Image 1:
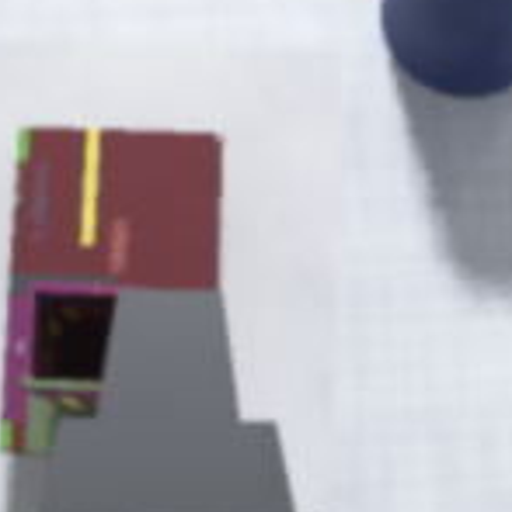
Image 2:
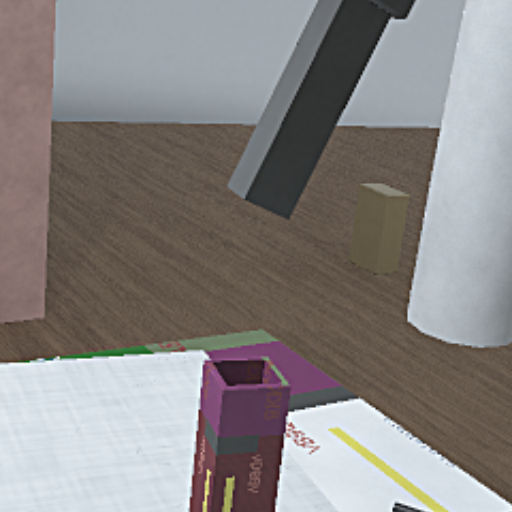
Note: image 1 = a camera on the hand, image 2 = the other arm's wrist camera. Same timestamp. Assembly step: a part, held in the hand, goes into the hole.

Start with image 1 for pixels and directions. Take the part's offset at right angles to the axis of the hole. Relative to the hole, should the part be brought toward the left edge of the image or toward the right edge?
It should be brought toward the left edge.
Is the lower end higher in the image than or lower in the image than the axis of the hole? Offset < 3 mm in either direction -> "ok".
Lower
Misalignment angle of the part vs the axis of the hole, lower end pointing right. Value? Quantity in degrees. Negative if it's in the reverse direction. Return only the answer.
-0.9
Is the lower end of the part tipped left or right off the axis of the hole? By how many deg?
Left, 0.9°
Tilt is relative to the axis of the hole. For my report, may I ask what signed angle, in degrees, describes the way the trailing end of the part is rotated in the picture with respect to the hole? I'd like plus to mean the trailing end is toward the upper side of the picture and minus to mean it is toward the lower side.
-21.8°
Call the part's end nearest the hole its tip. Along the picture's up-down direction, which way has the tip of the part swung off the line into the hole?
Upward
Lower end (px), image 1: (170, 339)
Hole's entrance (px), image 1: (77, 337)
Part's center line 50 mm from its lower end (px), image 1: (167, 481)
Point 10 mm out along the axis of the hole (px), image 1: (71, 330)
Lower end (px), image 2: (257, 203)
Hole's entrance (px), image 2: (246, 372)
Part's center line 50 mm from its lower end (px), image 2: (344, 28)
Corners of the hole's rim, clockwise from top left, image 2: (211, 361), (265, 359), (283, 383), (227, 386)
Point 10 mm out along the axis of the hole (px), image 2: (251, 336)
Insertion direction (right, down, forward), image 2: [-0.14, 0.93, 0.33]
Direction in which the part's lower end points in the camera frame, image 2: [-0.46, 0.88, 0.12]
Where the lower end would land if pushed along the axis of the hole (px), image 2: (241, 346)
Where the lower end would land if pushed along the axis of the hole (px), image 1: (175, 363)
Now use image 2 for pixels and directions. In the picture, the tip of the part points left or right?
left
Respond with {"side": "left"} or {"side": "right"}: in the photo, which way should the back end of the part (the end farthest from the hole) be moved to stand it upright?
{"side": "left"}
